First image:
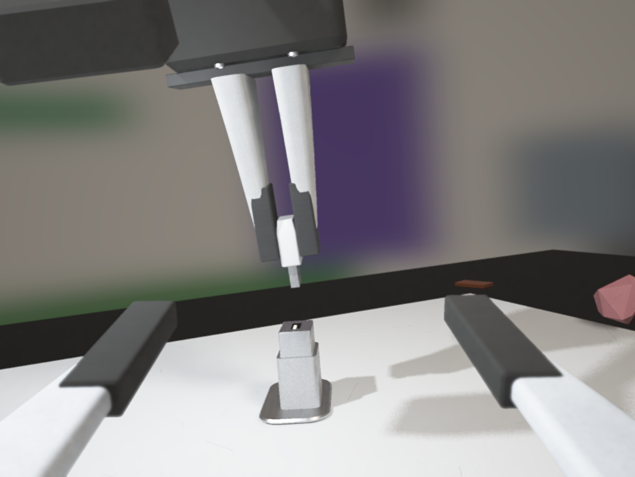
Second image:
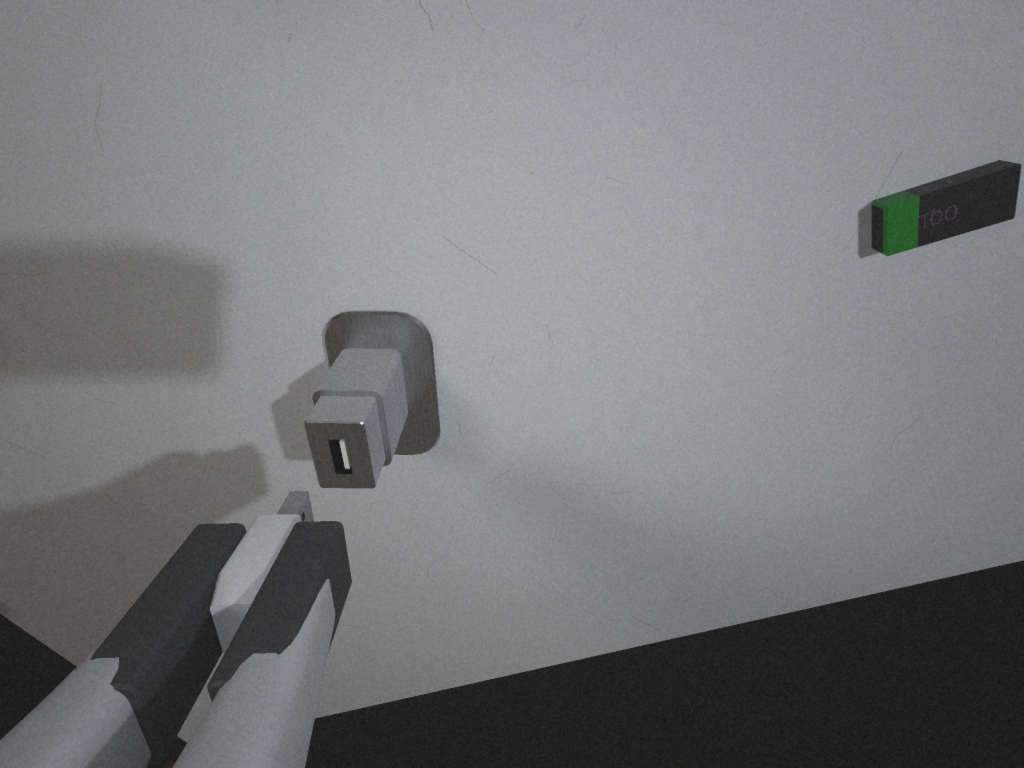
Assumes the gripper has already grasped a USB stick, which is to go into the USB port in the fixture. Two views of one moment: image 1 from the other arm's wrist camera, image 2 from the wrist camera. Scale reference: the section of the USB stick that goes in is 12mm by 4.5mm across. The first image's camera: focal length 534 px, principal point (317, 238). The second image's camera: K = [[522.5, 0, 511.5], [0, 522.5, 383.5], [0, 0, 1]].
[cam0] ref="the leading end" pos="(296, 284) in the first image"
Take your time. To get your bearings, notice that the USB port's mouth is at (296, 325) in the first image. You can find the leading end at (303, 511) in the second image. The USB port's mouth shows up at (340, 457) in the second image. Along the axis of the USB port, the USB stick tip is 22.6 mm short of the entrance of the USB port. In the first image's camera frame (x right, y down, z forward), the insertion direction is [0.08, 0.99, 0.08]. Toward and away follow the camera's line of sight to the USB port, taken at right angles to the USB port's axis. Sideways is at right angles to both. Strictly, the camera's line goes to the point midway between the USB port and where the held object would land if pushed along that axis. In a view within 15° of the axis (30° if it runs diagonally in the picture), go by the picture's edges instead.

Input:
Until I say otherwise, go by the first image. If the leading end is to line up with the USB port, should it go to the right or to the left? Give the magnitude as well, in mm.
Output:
left, 1.9 mm

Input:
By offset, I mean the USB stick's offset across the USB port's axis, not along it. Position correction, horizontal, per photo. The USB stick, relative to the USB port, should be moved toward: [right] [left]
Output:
Left

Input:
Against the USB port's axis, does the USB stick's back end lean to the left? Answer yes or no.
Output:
yes

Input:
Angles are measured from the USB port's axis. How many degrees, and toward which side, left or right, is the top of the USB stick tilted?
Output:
4 degrees, left

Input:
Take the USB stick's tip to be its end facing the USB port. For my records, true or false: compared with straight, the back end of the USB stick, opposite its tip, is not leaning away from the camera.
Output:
True

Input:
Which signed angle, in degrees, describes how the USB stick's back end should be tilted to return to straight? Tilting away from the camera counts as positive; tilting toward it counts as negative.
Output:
+7°

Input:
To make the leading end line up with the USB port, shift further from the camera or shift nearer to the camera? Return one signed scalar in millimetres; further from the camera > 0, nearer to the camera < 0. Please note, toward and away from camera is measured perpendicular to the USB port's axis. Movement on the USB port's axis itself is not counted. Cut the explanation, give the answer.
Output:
1.6

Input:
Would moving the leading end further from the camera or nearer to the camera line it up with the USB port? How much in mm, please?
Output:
further, 1.6 mm

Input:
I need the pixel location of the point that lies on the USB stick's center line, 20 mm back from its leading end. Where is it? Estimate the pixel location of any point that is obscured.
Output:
(290, 247)

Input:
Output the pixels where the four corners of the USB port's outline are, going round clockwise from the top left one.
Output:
(292, 323), (301, 322), (299, 328), (290, 329)

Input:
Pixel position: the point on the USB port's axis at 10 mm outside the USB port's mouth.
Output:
(294, 307)

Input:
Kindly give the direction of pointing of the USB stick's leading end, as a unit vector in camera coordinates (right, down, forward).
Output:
[0.14, 0.97, 0.21]

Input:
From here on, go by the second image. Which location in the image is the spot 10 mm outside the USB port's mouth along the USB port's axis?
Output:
(329, 480)

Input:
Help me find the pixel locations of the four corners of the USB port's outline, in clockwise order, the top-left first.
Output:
(327, 439), (345, 439), (352, 474), (335, 473)

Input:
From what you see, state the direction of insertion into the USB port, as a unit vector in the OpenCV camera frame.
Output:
[0.02, -0.51, 0.86]

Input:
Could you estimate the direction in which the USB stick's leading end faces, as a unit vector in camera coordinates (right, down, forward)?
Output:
[-0.03, -0.39, 0.92]

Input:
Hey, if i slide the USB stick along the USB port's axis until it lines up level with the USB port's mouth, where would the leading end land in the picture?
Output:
(332, 453)

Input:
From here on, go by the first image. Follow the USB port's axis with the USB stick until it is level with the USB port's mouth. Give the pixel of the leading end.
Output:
(299, 326)
